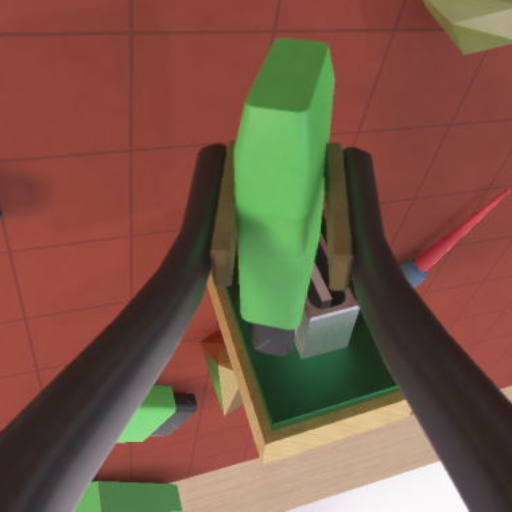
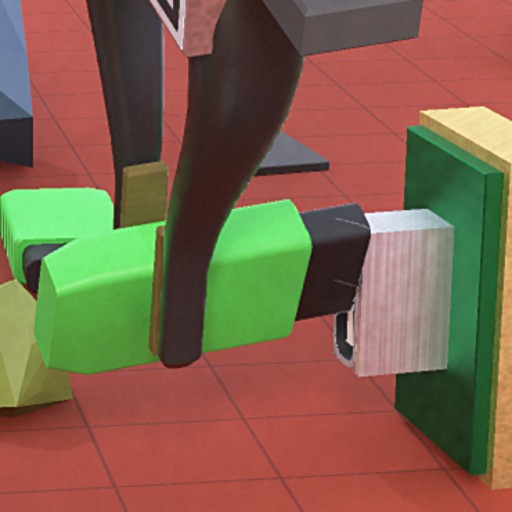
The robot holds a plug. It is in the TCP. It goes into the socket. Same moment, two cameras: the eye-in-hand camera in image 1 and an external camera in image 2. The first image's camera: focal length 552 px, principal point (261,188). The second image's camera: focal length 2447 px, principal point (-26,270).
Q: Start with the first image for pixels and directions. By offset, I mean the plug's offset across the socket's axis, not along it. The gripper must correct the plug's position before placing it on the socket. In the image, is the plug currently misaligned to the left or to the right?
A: To the left

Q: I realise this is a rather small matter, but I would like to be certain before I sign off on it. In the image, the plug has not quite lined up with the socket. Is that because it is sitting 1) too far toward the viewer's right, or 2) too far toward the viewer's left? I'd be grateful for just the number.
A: 2

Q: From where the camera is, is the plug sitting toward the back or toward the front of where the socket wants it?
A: front

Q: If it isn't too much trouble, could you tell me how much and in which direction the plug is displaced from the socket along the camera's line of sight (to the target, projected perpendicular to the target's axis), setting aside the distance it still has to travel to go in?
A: 13 mm toward the camera

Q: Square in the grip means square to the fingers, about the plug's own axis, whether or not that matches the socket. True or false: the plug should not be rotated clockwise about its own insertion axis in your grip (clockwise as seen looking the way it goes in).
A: True

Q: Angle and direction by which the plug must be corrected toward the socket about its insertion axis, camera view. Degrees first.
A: 32° counterclockwise

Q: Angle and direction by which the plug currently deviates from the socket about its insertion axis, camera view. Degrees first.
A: 32° clockwise

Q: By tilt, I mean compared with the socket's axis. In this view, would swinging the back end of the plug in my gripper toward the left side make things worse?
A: Yes

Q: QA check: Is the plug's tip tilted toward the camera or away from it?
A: The tip is tilted 4° toward the camera.
